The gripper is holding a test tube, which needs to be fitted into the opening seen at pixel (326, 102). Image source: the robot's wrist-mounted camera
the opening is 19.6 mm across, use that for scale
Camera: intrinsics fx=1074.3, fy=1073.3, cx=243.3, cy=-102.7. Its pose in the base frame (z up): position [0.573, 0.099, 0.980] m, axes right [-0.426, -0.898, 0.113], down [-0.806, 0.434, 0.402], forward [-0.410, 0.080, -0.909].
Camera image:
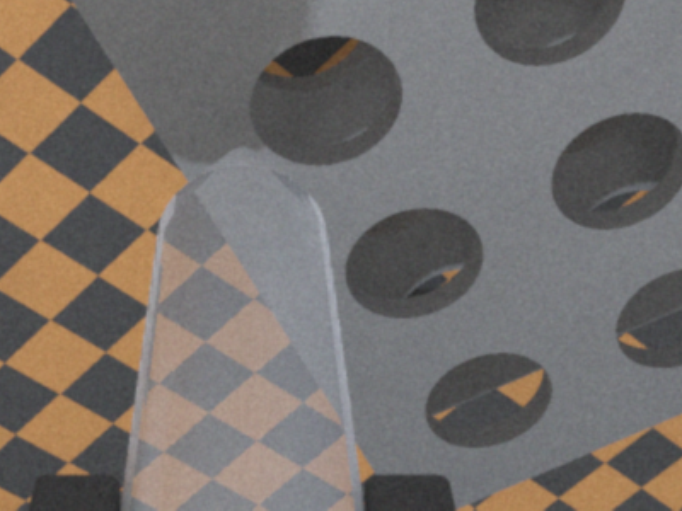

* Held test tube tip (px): [242, 164]
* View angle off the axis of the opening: 36°
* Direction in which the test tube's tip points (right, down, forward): [0.00, -0.27, 0.96]
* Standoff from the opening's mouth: 0.0047 m
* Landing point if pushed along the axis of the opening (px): [238, 140]

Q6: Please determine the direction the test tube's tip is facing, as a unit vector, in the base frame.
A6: [-0.18, -0.04, -0.98]

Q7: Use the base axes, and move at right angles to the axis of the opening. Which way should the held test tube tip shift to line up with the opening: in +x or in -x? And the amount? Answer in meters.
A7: -x, 0.0004 m

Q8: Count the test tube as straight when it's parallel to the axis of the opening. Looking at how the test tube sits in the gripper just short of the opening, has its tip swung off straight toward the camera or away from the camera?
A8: Its tip has swung 10° away from the camera.

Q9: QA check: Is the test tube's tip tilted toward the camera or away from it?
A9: The tip is tilted 10° away from the camera.

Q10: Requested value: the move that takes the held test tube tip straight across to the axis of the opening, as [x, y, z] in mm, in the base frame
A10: [-0.4, -12.3, 0.0]

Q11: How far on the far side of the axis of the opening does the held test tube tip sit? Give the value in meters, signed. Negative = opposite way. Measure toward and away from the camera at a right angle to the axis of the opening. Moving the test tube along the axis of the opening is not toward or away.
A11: +0.0024

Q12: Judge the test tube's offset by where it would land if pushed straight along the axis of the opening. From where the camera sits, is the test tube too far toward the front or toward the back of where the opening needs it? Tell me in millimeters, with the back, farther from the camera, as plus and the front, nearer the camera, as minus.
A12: +2.4 mm
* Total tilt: 11°
